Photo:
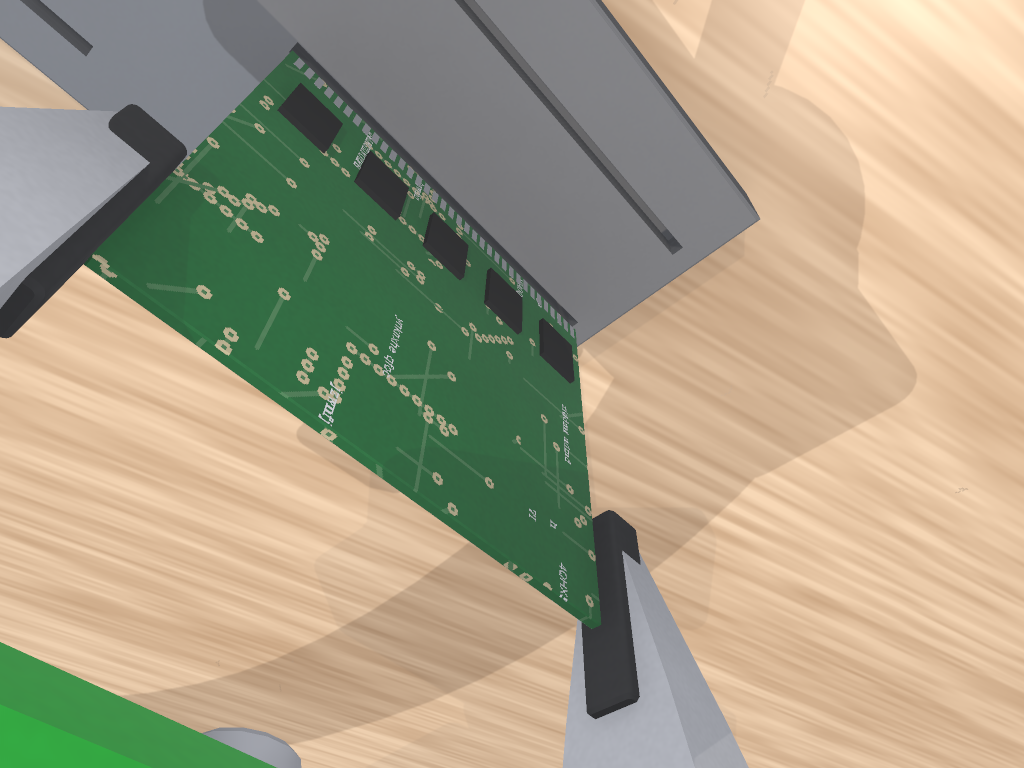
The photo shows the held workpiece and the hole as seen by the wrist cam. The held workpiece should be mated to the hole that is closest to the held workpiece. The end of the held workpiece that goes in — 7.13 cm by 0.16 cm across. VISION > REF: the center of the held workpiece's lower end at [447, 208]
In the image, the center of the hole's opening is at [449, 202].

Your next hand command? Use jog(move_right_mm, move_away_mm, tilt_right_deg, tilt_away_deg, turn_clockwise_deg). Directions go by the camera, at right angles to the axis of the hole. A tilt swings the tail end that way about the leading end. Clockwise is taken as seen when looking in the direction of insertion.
jog(0.1, -0.1, 0, 0, 0)
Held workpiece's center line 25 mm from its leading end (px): [433, 277]
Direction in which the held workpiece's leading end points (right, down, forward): [0.02, -0.61, 0.79]

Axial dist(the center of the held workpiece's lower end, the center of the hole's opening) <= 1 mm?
No
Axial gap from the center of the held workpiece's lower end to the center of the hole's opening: 2.7 mm
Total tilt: 0 degrees
